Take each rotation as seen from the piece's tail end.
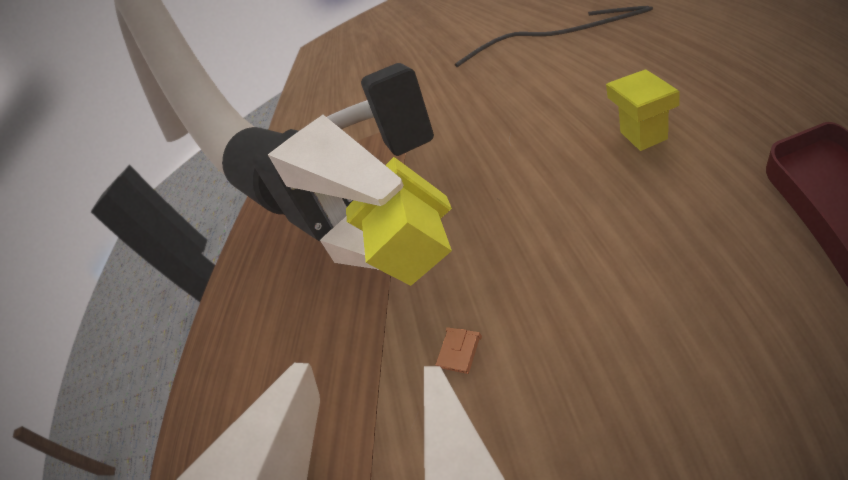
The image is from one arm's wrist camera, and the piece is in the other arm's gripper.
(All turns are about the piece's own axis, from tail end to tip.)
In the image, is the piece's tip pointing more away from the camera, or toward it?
Toward
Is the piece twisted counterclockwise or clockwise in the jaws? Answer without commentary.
Clockwise
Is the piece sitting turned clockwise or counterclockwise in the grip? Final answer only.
Clockwise
